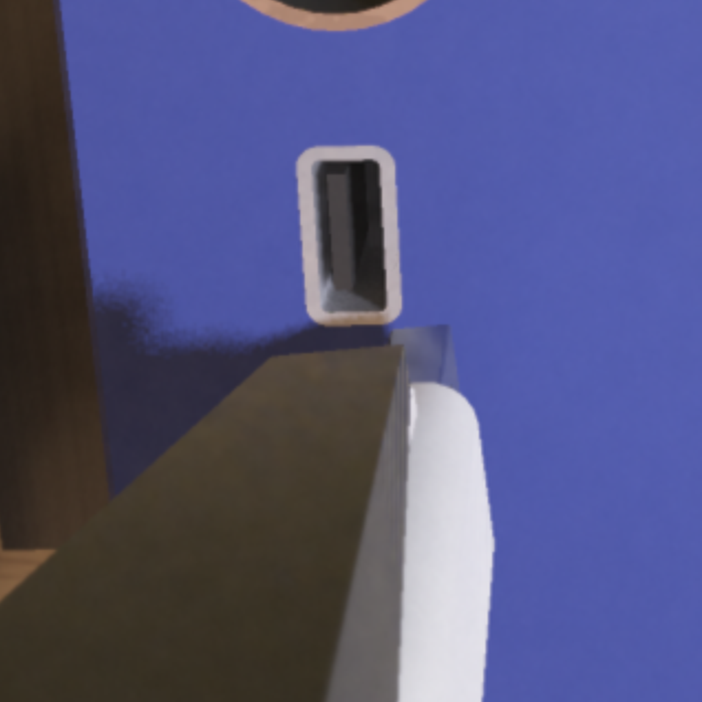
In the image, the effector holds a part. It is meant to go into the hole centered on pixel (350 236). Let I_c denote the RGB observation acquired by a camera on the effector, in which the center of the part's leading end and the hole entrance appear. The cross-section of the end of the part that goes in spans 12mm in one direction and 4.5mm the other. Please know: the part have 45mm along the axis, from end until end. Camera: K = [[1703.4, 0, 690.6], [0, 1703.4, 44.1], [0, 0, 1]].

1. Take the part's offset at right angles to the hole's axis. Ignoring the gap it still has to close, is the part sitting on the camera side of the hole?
No

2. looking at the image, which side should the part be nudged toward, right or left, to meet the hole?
left

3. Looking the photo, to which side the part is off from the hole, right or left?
Right

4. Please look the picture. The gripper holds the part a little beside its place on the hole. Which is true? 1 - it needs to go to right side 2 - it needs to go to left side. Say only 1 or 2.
2

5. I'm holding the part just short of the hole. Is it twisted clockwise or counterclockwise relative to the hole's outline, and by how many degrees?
Counterclockwise, 5 degrees.

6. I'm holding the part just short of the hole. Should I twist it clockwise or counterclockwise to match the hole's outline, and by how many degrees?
Clockwise, 5 degrees.
